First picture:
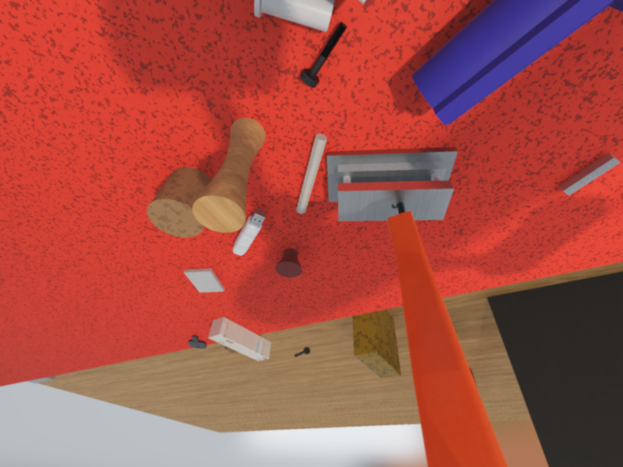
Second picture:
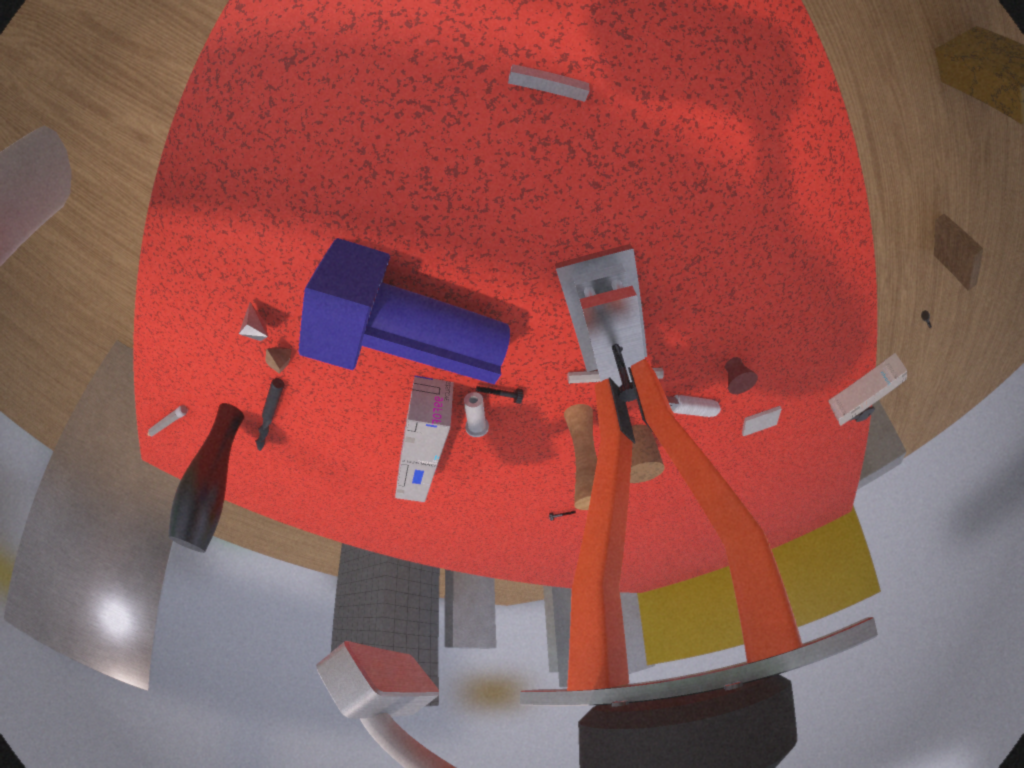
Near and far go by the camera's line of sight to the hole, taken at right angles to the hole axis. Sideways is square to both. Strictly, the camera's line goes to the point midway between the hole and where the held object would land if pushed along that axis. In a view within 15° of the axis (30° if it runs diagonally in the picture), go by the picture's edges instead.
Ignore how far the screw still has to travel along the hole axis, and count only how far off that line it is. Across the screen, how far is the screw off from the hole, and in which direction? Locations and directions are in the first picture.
3.2 mm to the right
